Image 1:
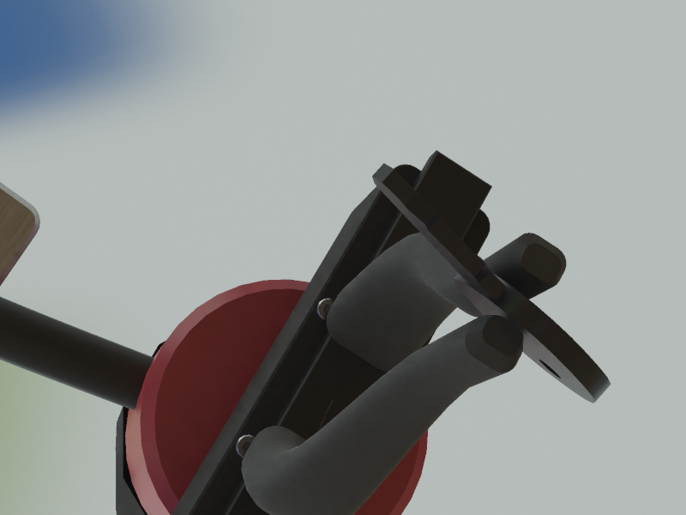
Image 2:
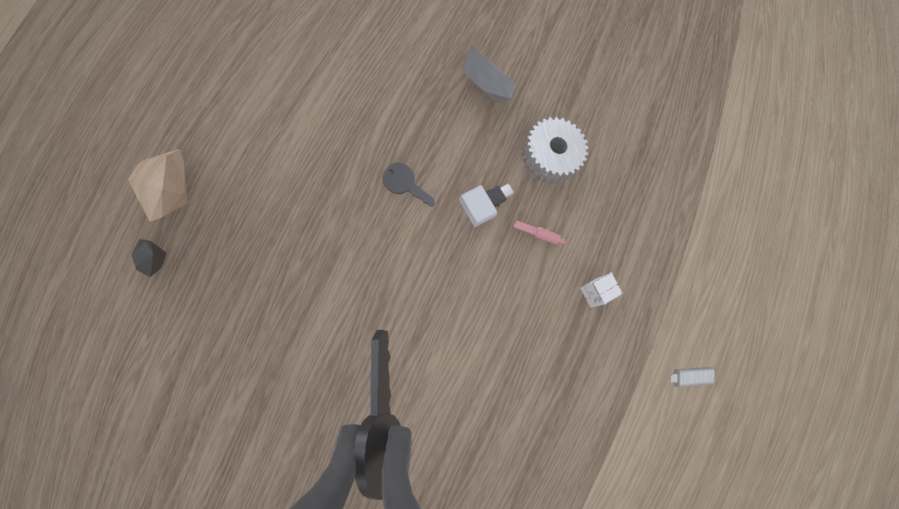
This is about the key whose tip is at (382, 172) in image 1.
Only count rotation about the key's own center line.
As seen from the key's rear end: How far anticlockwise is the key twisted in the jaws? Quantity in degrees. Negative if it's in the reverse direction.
20
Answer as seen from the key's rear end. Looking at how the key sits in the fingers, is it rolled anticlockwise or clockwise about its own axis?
Anticlockwise
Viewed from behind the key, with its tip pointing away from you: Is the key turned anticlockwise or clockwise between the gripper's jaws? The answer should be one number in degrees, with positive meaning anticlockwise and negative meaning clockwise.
20
